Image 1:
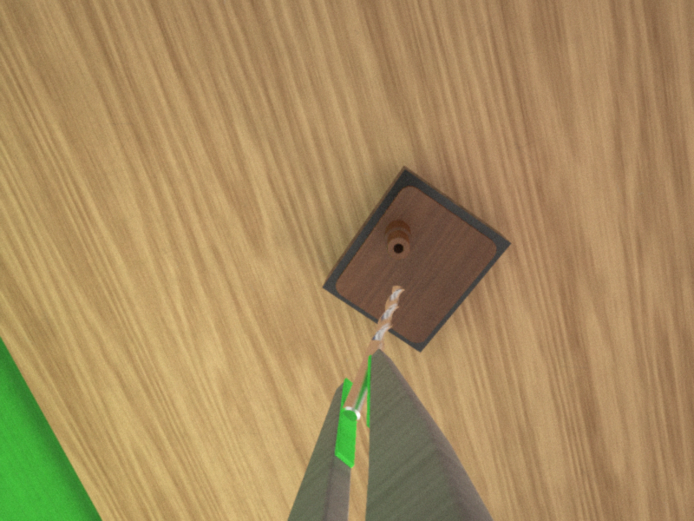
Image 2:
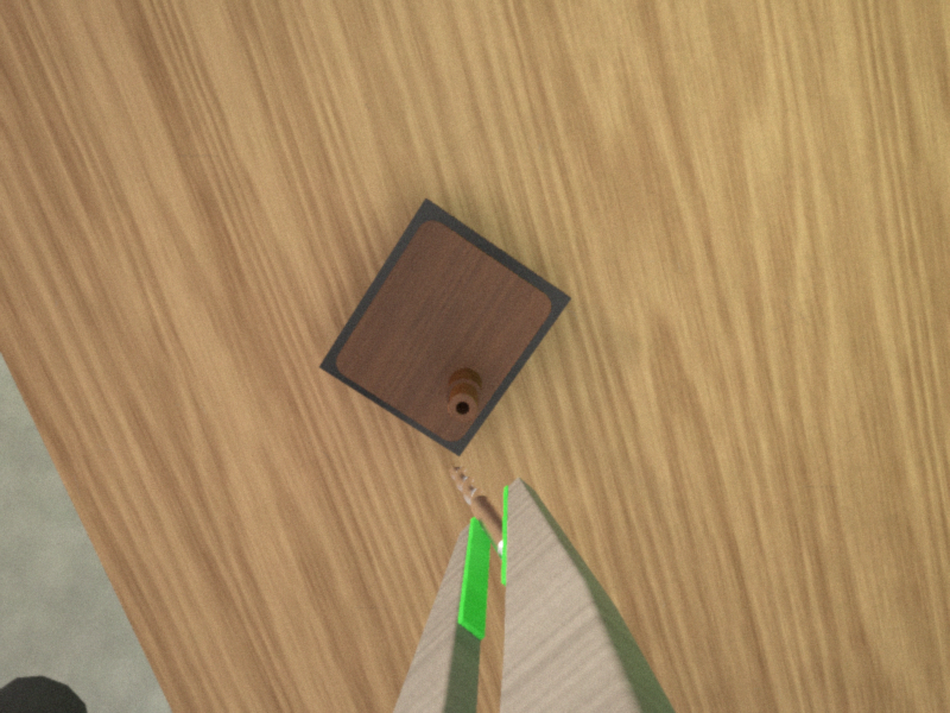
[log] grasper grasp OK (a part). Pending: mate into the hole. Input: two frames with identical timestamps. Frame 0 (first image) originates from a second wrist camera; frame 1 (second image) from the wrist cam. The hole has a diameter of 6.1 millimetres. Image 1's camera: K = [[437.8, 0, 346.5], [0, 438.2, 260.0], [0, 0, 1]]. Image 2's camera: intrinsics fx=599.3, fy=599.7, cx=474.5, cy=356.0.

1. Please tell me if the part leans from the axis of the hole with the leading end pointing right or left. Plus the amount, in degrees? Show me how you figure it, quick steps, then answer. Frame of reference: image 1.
Leading end at [398, 288]
50 mm back along its center line: [372, 357]
If it were straight, that would be at [400, 338]
The difference has a component of 27.5 px left
At about 2.87 px/mm, that's 27.5 / 2.87 = 9.6 mm
Its rear end leans asin(9.6 / 50) = 11° that way, so its leading end points right
Final answer: 11 degrees right

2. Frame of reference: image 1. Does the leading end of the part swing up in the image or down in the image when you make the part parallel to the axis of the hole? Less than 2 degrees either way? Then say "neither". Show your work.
Leading end at [398, 288]
50 mm back along its center line: [372, 357]
If it were straight, that would be at [400, 338]
The difference has a component of 22.2 px down in the image
At about 2.58 px/mm, that's 22.2 / 2.58 = 8.6 mm
Its rear end leans asin(8.6 / 50) = 10° that way, so its leading end points up in the image
Final answer: Down
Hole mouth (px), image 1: [398, 248]
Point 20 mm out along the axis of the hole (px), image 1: [398, 257]
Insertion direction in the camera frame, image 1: [0.10, -0.28, 0.95]
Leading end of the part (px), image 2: [457, 470]
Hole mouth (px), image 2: [462, 408]
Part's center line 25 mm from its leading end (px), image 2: [469, 488]
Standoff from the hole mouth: 71.6 mm
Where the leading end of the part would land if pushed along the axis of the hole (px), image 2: [463, 409]
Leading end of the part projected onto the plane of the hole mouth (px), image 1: [397, 247]
